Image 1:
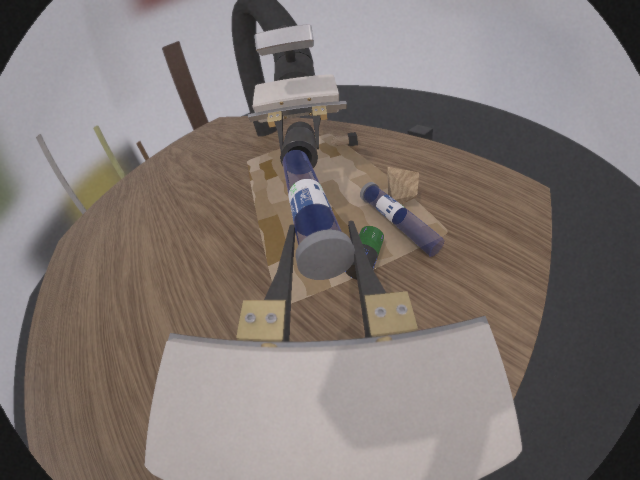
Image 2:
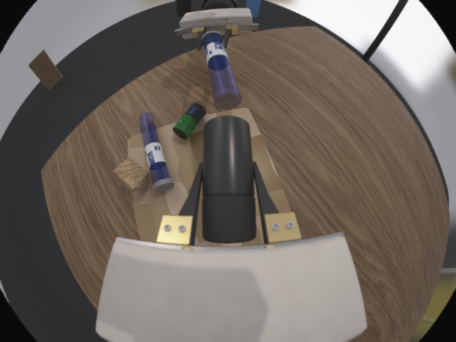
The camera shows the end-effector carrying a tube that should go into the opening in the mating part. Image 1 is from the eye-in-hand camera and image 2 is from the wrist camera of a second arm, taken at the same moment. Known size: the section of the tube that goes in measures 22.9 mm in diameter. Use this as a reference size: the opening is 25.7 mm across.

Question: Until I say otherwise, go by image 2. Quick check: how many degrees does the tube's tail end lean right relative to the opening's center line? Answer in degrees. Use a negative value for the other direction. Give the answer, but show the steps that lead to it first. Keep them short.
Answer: Tip at (228, 102)
50 mm back along its center line: (219, 67)
If it were straight, that would be at (226, 67)
The difference has a component of 7.3 px left
At about 0.99 px/mm, that's 7.3 / 0.99 = 7.4 mm
Its tail end leans asin(7.4 / 50) = 9° that way, so its tip points right
=> -9

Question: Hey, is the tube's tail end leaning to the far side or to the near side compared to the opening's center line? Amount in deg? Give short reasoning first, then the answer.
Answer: Tip at (228, 102)
50 mm back along its center line: (219, 67)
If it were straight, that would be at (226, 67)
The difference has a component of 0.0 px to the far side
At about 0.73 px/mm, that's 0.0 / 0.73 = 0.0 mm
Its tail end leans asin(0.0 / 50) = 0° that way
=> 0°

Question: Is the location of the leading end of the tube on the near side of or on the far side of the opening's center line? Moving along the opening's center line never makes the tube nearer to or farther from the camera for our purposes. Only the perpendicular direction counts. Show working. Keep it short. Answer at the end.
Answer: Image 2: tip at (228, 102), opening at (226, 128)
Image 1: tip at (295, 161), opening at (299, 158)
Let g be the gap along the axis, d the offset away from image 2's camera, and s the offset to the right in image 2
s ≈ 1.8 mm
In image 2 it looks 22.1 mm out along the axis: 0.86 g - 0.51 d = 22.1
In image 1 it looks 3.2 mm out along the axis: 0.38 g + 0.91 d + 0.18 s = 3.2
Solving: g = 22.1 mm, d = -6.1 mm
=> Near side
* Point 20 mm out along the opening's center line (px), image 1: (298, 166)
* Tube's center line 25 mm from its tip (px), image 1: (299, 173)
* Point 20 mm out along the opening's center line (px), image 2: (226, 108)
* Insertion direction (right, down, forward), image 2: [0.03, 0.97, -0.26]
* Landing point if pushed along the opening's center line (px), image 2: (229, 124)
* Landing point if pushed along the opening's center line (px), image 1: (296, 152)
